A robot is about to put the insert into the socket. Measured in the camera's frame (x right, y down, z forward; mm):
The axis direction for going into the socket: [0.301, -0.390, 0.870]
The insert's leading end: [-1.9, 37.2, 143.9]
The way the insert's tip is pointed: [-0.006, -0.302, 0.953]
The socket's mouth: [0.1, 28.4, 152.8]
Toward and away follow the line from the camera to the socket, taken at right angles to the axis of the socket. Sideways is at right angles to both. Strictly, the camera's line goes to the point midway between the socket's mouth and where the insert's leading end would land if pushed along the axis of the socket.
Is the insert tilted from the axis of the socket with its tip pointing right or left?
Left

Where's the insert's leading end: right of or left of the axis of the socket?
Right

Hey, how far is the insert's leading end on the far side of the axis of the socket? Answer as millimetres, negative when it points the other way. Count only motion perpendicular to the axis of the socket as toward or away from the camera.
3.4

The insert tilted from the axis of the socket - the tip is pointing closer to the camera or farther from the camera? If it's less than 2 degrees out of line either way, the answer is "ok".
Farther
